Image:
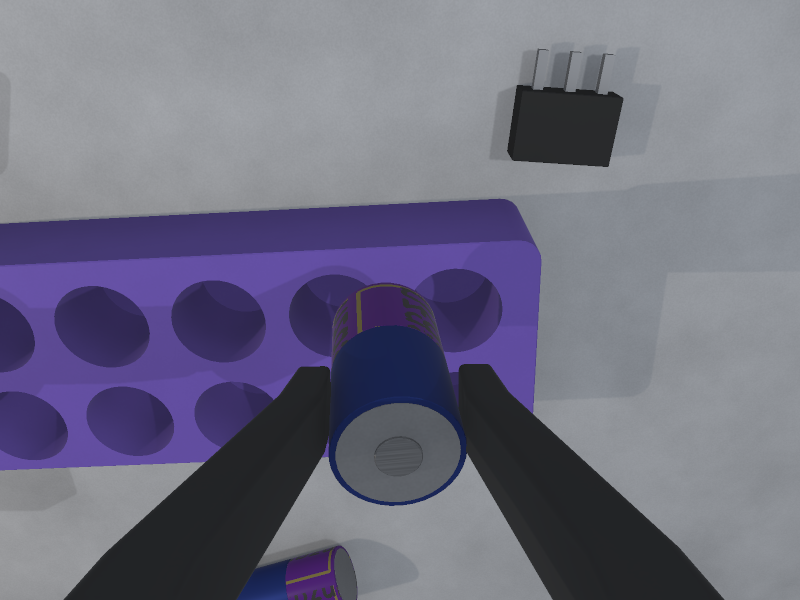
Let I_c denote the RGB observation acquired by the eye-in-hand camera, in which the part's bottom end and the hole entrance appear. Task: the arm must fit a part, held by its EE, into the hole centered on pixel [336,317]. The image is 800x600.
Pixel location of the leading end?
x=384, y=328

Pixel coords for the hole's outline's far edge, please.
x=332, y=357

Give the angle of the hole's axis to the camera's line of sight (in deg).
29°

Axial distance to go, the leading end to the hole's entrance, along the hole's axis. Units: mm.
30.2 mm

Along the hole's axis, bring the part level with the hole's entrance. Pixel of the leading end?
x=385, y=287

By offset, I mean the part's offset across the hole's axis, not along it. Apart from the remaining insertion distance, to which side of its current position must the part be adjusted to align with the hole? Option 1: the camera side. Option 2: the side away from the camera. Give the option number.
2

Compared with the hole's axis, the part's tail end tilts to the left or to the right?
Right

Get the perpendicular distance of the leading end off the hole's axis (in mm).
22.1 mm
